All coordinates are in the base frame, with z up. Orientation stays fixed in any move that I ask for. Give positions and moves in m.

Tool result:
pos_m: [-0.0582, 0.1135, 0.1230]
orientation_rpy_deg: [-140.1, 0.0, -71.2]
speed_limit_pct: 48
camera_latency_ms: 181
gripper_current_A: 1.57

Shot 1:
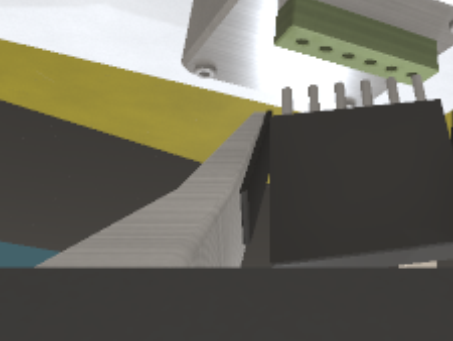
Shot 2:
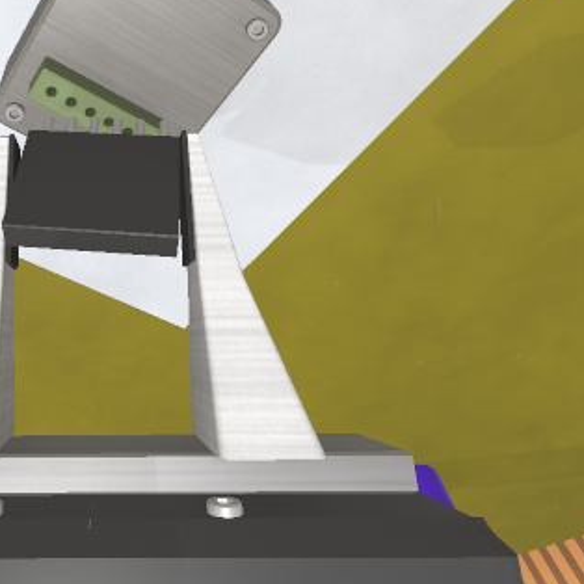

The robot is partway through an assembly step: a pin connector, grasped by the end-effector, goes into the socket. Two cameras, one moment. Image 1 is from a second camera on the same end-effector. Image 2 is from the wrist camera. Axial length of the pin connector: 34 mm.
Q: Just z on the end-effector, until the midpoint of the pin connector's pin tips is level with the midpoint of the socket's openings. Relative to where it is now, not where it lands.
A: [0.0000, 0.0000, -0.0044]
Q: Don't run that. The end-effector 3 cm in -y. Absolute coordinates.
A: [-0.0582, 0.0835, 0.1230]
